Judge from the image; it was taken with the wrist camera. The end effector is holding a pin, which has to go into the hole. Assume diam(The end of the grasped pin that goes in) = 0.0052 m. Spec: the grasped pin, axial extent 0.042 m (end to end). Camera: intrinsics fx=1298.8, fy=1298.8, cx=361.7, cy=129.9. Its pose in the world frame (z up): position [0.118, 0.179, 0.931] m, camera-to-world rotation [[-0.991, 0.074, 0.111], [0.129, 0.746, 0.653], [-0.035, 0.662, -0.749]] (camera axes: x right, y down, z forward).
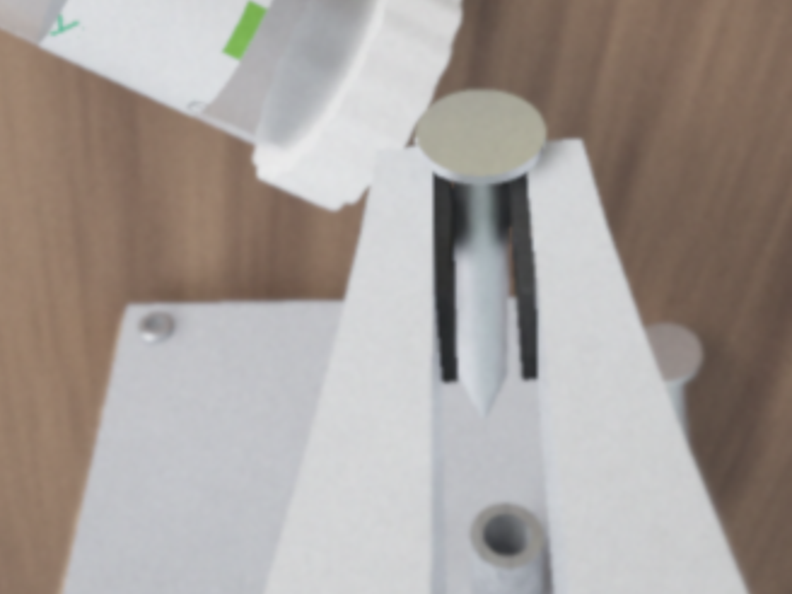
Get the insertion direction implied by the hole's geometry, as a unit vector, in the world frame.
[0.06, 1.00, 0.00]
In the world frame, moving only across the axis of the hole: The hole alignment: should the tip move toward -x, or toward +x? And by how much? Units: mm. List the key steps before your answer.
Move to the right ≈ 2.6 mm, along [-1.00, 0.06, 0.04]
Move further from the camera ≈ -1.9 mm, along [-0.04, 0.00, -1.00]
x: 2.6 × -1.0 + -1.9 × -0.04 = -2.5 mm
=> 2.5 mm -x
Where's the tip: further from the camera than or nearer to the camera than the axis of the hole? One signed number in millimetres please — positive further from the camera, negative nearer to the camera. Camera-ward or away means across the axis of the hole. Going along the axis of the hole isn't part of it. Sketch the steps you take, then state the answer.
Tip at (484, 414), hole at (506, 534)
Gap along the axis ≈ 21.0 mm
Pushed straight in, it lands at (485, 520)
Its miss has a component of 14.0 px further from the camera
Scale that way ≈ 7.44 px/mm
Offset = 14.0 / 7.44 = 1.9 mm
=> 1.9
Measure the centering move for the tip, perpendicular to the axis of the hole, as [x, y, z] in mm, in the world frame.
[-2.5, 0.2, 2.0]
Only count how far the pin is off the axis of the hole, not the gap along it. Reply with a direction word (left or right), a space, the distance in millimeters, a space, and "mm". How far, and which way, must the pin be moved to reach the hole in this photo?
right 2.6 mm
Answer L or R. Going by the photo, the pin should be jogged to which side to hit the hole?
R
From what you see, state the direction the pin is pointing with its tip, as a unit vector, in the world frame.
[0.06, 1.00, 0.00]
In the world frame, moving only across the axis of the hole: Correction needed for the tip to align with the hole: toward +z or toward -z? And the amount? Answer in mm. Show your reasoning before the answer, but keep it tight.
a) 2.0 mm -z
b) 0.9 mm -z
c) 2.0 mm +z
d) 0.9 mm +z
Move to the right ≈ 2.6 mm, along [-1.00, 0.06, 0.04]
Move further from the camera ≈ -1.9 mm, along [-0.04, 0.00, -1.00]
z: 2.6 × 0.04 + -1.9 × -1.0 = 2.0 mm
=> c
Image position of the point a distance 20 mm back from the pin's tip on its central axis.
(482, 293)
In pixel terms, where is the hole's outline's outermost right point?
(530, 535)
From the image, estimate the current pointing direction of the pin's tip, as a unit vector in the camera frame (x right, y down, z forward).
[0.07, 0.75, 0.66]
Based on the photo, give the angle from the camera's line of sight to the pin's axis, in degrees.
36
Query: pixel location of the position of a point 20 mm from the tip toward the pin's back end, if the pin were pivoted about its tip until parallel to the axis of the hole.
(482, 293)
